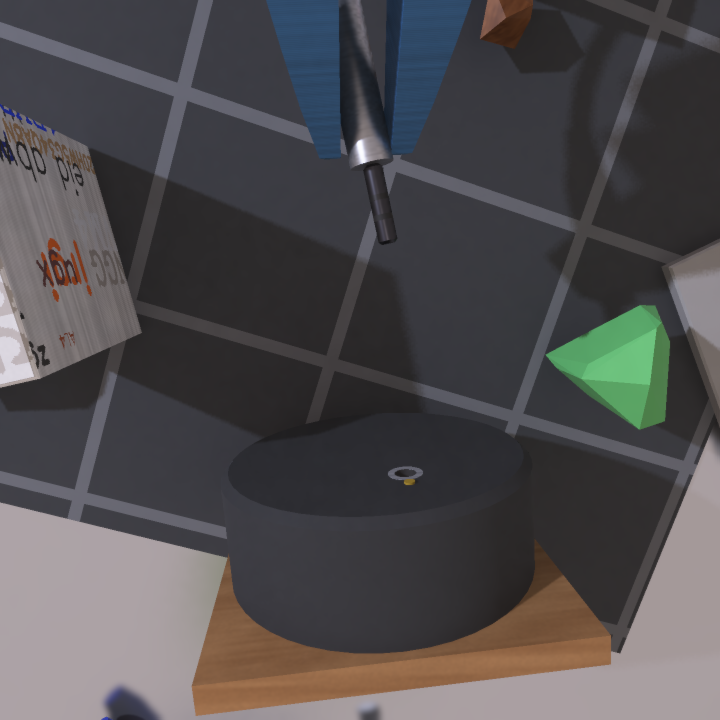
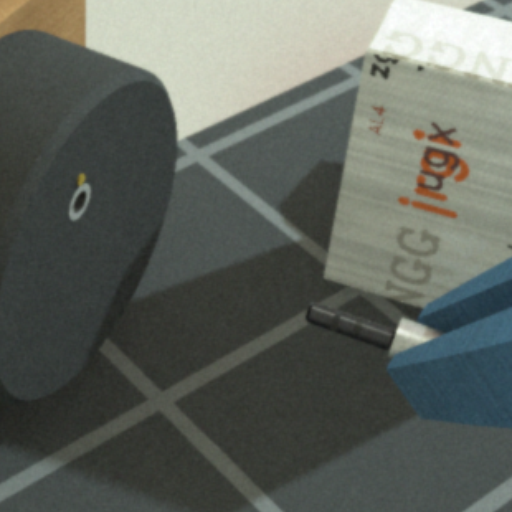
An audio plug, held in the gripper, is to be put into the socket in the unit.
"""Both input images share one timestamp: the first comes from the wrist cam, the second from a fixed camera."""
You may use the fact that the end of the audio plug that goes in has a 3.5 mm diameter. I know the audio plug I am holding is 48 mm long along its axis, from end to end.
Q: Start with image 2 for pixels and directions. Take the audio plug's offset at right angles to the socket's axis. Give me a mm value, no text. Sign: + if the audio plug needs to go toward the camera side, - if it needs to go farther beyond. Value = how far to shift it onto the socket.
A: 2
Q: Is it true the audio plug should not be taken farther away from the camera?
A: Yes
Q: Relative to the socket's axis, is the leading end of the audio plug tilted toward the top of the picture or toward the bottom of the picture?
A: Down
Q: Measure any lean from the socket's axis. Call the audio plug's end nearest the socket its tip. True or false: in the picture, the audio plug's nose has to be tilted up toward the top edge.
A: True
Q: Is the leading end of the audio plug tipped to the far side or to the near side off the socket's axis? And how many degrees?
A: Near side, 8°
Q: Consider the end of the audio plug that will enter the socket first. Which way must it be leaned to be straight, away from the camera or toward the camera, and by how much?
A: Away from the camera, 8°
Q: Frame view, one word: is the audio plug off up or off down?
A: down
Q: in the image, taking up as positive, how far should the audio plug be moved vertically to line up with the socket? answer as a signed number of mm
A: +2 mm
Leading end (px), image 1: (388, 243)
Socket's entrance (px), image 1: (405, 473)
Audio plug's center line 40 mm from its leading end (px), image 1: (339, 11)
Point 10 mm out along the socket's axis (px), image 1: (402, 422)
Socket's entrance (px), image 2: (79, 201)
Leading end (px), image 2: (308, 311)
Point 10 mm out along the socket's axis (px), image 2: (130, 223)
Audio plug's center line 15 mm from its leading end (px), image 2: (400, 343)
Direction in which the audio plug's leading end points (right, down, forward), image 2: [-0.92, -0.33, 0.24]
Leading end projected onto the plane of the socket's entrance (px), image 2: (79, 213)
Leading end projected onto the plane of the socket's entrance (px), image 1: (402, 468)
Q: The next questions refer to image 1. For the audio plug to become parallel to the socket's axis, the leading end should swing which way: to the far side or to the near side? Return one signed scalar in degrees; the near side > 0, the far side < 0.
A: -2
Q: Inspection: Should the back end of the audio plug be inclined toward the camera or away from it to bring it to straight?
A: The back end should be inclined 2° toward the camera.
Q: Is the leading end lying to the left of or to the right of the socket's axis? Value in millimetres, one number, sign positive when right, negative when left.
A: 0
